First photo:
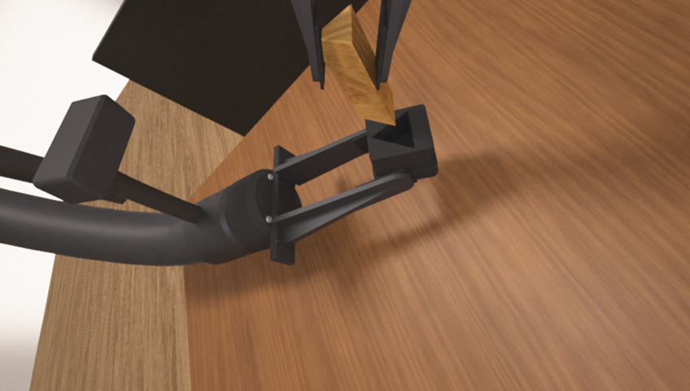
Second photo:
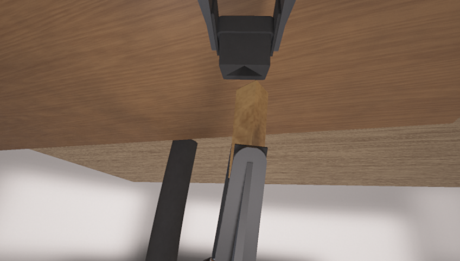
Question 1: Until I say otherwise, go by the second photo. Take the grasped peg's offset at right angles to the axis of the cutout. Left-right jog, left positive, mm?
6.3 mm

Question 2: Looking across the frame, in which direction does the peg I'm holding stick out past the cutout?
To the right.

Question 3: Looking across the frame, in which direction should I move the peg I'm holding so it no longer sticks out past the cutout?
To the left.

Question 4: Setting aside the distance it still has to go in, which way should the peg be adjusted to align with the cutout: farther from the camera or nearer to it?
Farther

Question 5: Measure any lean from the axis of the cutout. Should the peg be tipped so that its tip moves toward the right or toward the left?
Its tip should move toward the left.

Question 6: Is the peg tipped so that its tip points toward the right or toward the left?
Its tip points toward the right.

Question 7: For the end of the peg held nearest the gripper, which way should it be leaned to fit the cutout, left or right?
right

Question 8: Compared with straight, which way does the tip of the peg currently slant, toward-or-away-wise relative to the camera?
Away from the camera

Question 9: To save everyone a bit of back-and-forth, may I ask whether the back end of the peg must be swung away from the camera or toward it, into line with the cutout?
Away

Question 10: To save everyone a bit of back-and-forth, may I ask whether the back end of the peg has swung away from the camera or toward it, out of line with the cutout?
Toward

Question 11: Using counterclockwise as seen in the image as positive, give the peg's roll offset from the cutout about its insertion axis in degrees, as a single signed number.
-4

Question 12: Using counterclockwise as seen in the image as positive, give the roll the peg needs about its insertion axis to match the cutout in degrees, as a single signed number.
4
